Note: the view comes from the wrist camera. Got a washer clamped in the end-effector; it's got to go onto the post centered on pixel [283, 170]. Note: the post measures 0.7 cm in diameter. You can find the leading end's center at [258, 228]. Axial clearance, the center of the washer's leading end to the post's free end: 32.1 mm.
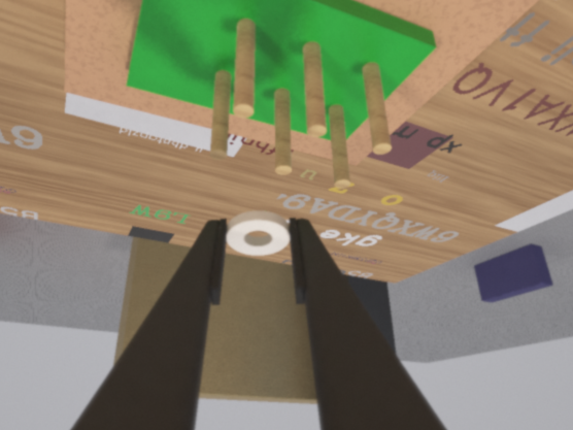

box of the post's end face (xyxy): [275, 165, 291, 174]
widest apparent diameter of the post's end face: 17 px
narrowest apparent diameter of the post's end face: 9 px
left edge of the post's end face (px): [275, 170]
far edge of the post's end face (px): [283, 174]
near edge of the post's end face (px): [283, 165]
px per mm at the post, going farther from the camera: 1.3
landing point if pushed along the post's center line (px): [258, 155]
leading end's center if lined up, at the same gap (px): [284, 240]
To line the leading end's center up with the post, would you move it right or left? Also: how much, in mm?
right, 10.0 mm
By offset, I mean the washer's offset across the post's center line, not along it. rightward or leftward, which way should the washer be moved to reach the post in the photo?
rightward
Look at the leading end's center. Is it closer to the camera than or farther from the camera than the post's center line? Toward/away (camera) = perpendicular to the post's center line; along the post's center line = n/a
closer
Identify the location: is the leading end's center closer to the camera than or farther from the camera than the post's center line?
closer
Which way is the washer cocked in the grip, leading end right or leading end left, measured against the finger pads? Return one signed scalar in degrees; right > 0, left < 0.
0
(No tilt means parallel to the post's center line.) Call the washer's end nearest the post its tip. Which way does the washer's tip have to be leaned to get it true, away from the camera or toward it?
Toward
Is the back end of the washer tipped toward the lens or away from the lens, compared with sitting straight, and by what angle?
Toward the lens, 10°
